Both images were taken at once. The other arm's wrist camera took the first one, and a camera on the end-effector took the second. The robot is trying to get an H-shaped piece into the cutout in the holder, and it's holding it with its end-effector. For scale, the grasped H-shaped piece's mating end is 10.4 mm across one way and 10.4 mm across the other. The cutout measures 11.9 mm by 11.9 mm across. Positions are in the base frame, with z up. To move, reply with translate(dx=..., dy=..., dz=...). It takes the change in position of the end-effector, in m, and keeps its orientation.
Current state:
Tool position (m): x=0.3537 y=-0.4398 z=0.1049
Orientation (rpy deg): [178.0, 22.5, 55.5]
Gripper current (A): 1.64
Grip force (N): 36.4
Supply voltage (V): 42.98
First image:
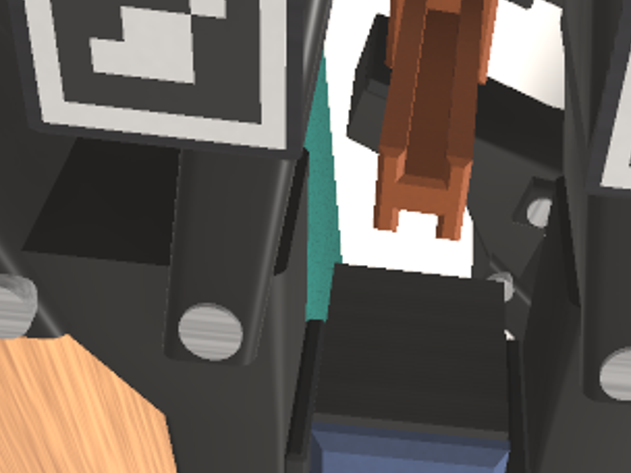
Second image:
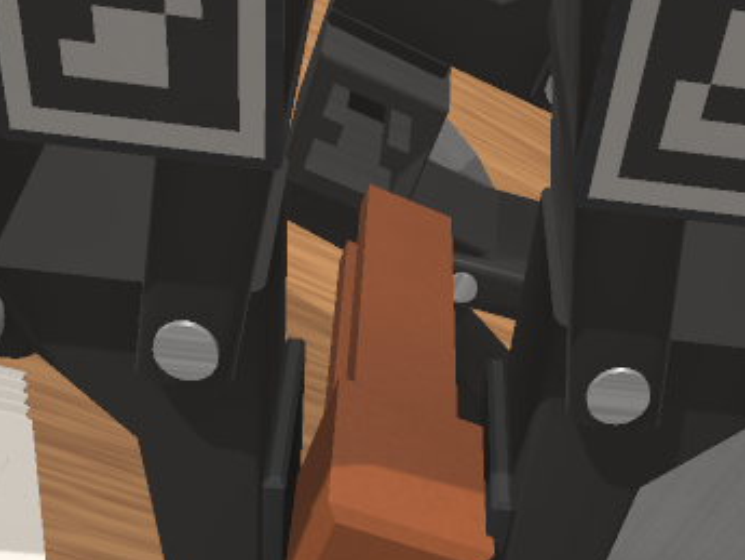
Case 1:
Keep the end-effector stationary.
translate(dx=0.0000, dy=0.0000, dz=0.0000)
